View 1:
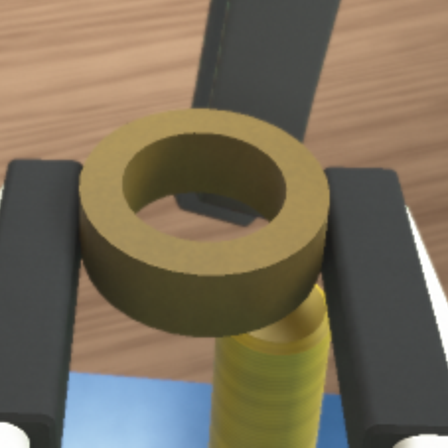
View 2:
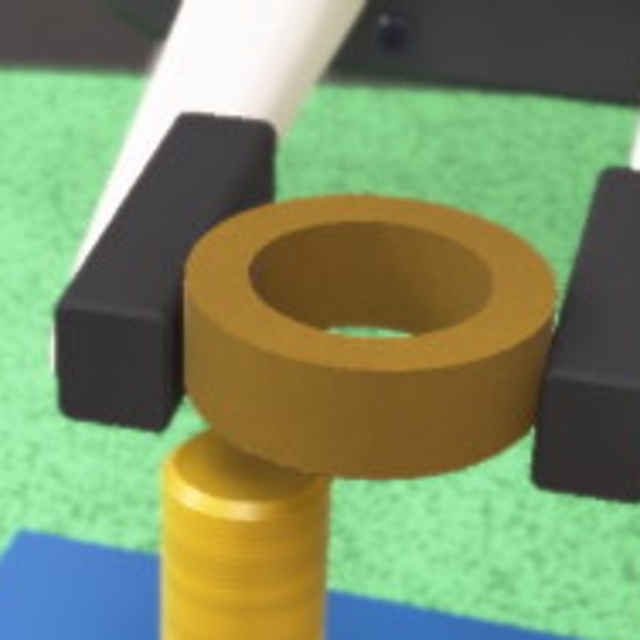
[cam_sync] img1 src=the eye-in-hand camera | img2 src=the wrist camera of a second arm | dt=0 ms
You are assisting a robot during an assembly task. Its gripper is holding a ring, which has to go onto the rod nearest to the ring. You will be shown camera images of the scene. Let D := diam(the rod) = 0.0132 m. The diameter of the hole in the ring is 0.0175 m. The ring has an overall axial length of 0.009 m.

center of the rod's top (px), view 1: (275, 303)
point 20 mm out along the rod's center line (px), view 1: (288, 165)
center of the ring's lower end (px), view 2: (364, 386)
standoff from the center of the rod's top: 8.2 mm
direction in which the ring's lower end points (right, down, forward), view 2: [-0.04, 0.76, 0.65]
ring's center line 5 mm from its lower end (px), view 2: (368, 325)
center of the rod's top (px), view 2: (247, 462)
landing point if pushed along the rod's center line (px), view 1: (198, 299)
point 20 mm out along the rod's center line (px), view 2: (253, 219)
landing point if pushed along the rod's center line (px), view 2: (359, 481)

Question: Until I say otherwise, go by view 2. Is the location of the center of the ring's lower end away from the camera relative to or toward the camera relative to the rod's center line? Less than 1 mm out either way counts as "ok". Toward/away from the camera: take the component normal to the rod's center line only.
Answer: toward
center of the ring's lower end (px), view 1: (200, 245)
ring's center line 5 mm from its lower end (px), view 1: (202, 211)

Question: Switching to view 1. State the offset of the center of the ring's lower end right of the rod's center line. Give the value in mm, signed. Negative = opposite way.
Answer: -8.7

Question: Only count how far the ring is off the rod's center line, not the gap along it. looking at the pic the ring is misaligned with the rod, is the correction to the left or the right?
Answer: to the right
